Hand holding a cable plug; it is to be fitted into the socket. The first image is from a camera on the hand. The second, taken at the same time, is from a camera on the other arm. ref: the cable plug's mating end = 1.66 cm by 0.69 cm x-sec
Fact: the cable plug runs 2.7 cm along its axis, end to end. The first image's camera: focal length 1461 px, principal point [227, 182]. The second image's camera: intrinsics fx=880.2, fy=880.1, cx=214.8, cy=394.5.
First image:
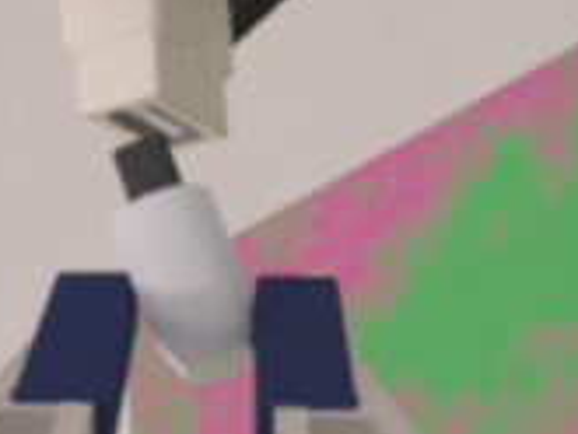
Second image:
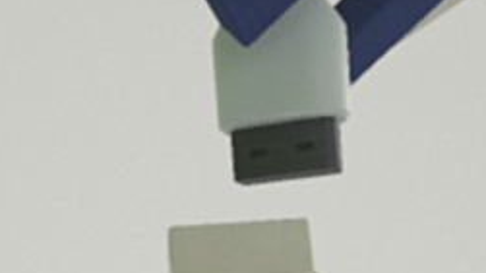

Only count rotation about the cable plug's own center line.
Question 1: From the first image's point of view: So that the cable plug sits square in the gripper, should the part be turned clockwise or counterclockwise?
clockwise
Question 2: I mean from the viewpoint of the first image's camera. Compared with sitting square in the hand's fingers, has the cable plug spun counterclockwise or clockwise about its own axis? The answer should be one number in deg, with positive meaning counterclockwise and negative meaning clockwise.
5
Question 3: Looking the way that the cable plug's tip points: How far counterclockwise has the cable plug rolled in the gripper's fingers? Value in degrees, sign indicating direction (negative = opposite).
5
